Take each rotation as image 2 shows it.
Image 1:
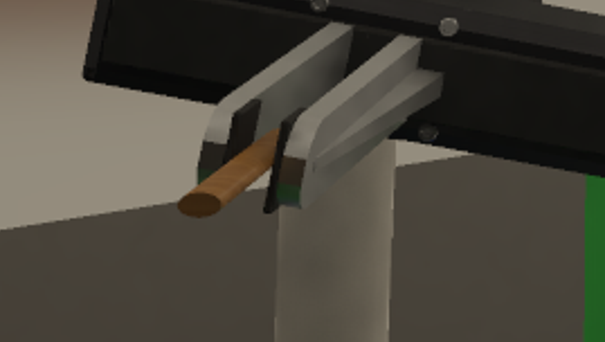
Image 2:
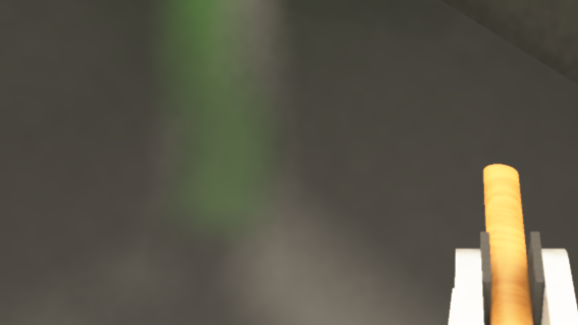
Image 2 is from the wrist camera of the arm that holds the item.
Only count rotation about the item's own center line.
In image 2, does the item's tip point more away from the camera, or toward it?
Away
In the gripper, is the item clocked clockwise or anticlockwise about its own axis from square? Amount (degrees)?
11 degrees clockwise
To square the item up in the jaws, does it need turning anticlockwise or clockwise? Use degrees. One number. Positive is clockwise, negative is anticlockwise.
-11
